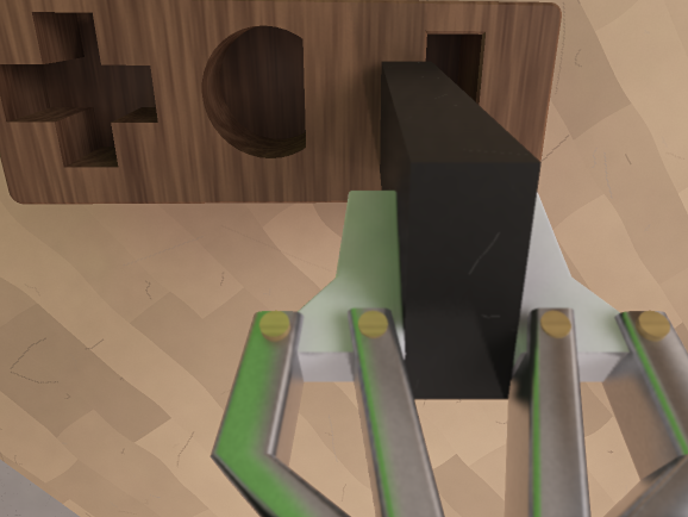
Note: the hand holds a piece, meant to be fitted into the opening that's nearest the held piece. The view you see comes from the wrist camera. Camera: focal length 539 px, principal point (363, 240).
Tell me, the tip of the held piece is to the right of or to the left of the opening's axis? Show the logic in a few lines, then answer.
Tip at (404, 119), opening at (450, 96)
Gap along the axis ≈ 1.1 mm
Pushed straight in, it lands at (404, 118)
Its miss has a component of 45.6 px to the left
Scale that way ≈ 2.67 px/mm
Offset = 45.6 / 2.67 = 17.1 mm
So: left

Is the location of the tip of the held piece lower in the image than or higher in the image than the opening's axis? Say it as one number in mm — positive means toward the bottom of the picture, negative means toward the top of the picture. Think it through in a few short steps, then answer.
Tip at (404, 119), opening at (450, 96)
Gap along the axis ≈ 1.1 mm
Pushed straight in, it lands at (404, 118)
Its miss has a component of 22.2 px toward the bottom of the picture
Scale that way ≈ 2.75 px/mm
Offset = 22.2 / 2.75 = 8.1 mm
So: 8.1

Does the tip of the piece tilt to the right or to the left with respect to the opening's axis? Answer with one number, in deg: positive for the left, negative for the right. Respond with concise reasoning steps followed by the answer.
Tip at (404, 119)
50 mm back along its center line: (416, 154)
If it were straight, that would be at (426, 150)
The difference has a component of 9.2 px to the left
At about 3.47 px/mm, that's 9.2 / 3.47 = 2.7 mm
Its back end leans asin(2.7 / 50) = 3° that way, so its tip points to the right
So: -3

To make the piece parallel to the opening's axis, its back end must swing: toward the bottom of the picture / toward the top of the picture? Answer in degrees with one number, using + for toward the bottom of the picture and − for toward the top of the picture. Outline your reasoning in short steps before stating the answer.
Tip at (404, 119)
50 mm back along its center line: (416, 154)
If it were straight, that would be at (426, 150)
The difference has a component of 4.1 px toward the bottom of the picture
At about 3.44 px/mm, that's 4.1 / 3.44 = 1.2 mm
Its back end leans asin(1.2 / 50) = 1° that way, so its tip points toward the top of the picture
So: -1

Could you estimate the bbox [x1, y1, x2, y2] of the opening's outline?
[421, 33, 482, 153]

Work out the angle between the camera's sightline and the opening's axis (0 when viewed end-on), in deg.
14°

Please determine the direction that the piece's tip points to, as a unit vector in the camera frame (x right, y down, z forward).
[0.00, -0.41, 0.91]

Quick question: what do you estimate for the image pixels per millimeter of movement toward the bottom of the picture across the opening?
2.8

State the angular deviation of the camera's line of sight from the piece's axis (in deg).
12°

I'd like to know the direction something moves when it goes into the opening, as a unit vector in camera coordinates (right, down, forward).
[-0.05, -0.39, 0.92]
